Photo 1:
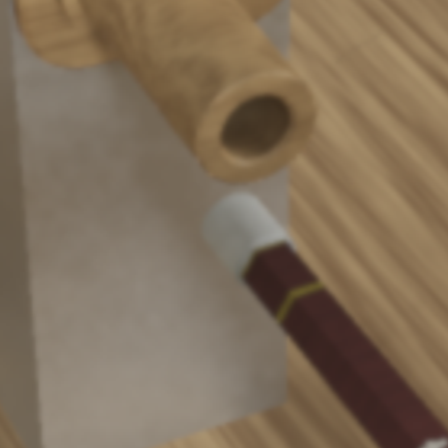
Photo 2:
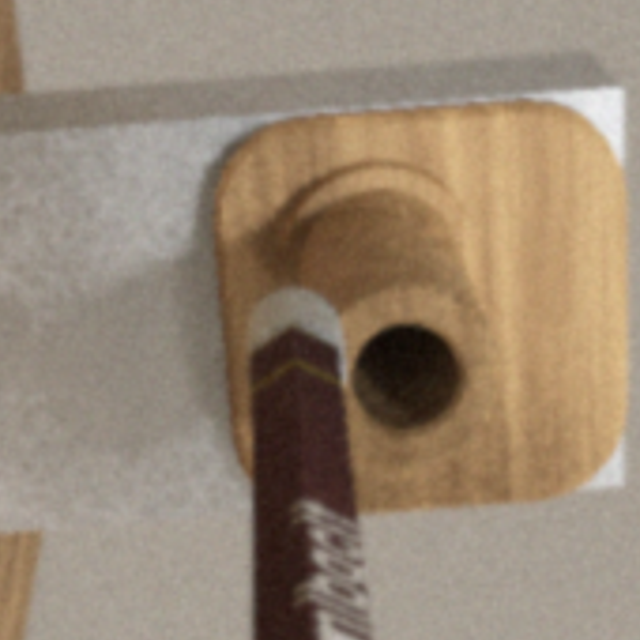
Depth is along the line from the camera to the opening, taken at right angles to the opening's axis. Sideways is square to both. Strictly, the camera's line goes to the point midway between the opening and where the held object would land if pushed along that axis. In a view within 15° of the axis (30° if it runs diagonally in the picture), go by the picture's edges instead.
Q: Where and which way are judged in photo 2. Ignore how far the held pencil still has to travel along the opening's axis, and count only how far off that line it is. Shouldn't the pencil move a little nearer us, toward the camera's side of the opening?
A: No
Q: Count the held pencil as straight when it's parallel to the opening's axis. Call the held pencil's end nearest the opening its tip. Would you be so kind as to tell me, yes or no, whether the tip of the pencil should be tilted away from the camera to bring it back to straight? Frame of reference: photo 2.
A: Yes
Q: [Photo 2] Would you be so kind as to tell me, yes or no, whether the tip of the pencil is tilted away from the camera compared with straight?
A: No
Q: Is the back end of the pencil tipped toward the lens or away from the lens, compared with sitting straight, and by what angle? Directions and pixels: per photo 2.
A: Away from the lens, 2°
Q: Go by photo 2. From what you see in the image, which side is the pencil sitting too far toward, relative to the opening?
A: The left
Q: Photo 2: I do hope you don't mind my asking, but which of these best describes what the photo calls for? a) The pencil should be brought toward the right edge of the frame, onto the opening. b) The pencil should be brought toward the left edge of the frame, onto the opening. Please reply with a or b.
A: a
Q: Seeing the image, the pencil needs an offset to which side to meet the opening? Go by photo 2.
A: The right
